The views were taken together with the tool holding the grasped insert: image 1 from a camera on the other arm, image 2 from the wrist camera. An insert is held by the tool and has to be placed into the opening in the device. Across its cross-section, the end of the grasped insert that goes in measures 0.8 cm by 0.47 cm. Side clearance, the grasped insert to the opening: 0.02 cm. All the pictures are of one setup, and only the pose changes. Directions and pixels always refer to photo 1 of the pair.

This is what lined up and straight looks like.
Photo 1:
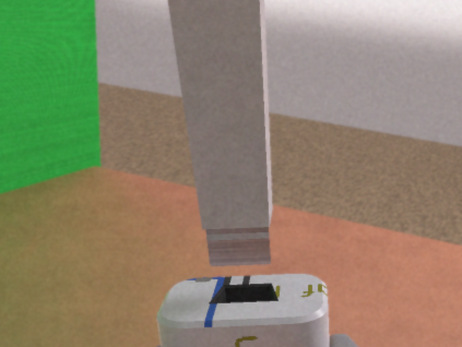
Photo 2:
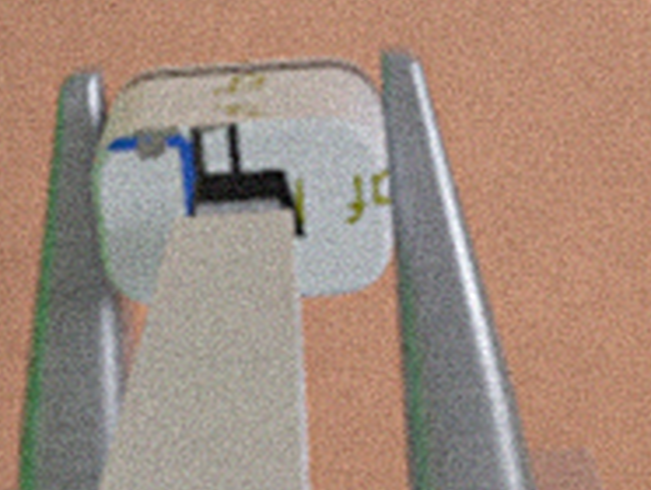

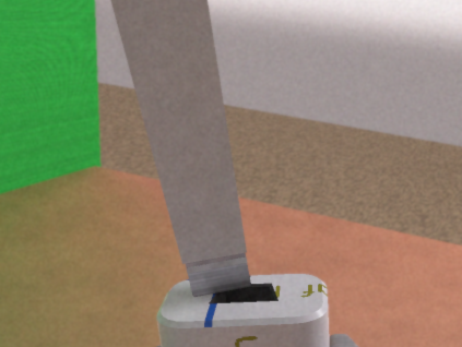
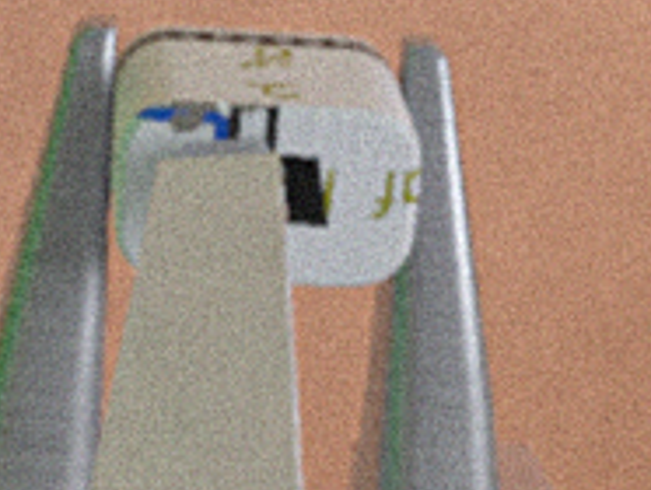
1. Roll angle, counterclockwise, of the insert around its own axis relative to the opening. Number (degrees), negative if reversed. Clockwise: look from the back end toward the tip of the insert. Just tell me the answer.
9
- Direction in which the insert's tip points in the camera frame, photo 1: [0.11, 0.90, 0.42]
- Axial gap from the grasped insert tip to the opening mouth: 0.5 mm

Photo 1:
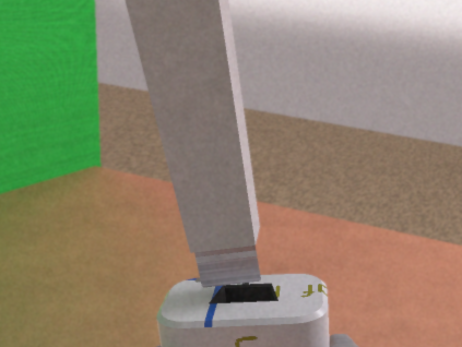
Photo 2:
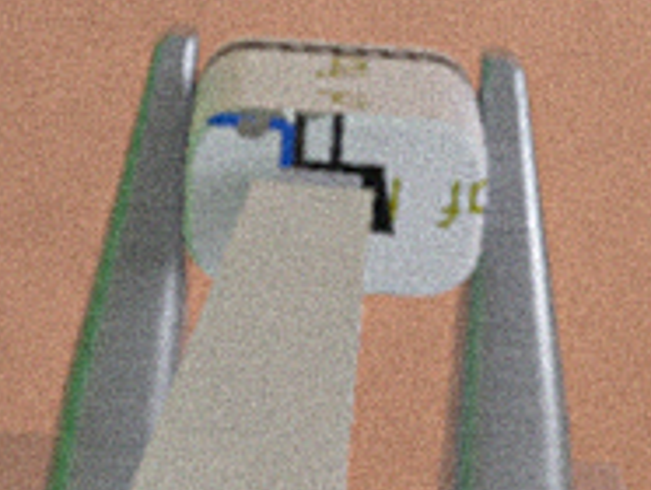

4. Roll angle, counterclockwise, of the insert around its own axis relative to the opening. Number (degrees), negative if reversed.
0
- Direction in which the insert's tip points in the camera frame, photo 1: [0.11, 0.91, 0.39]
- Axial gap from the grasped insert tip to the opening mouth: 2.1 mm

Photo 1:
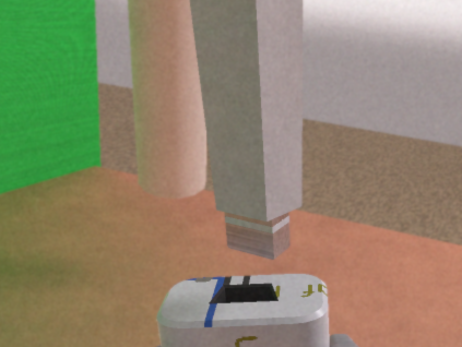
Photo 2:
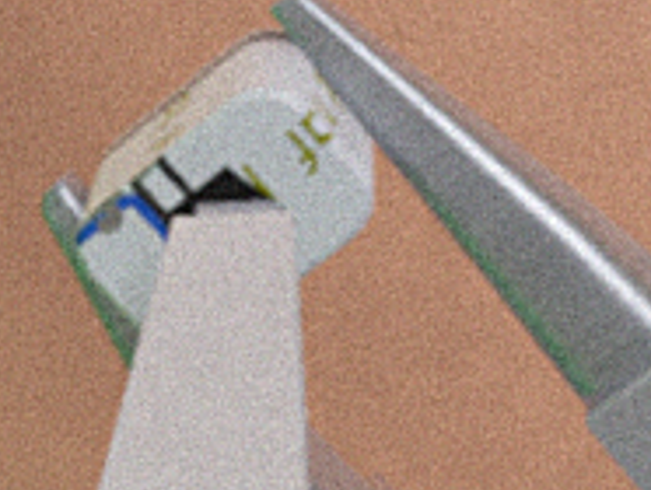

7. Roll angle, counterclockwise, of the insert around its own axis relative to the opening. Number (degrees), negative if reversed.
-36
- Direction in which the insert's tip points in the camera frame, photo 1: [0.01, 0.92, 0.39]
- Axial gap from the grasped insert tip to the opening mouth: 6.5 mm
